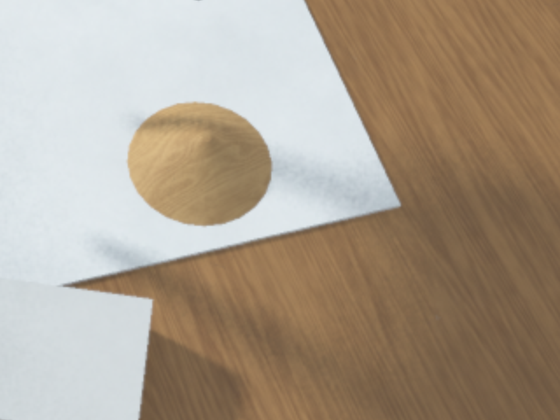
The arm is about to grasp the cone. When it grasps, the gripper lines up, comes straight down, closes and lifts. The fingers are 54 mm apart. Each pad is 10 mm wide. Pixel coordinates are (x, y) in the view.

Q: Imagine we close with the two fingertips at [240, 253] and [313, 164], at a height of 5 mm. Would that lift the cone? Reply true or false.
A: false
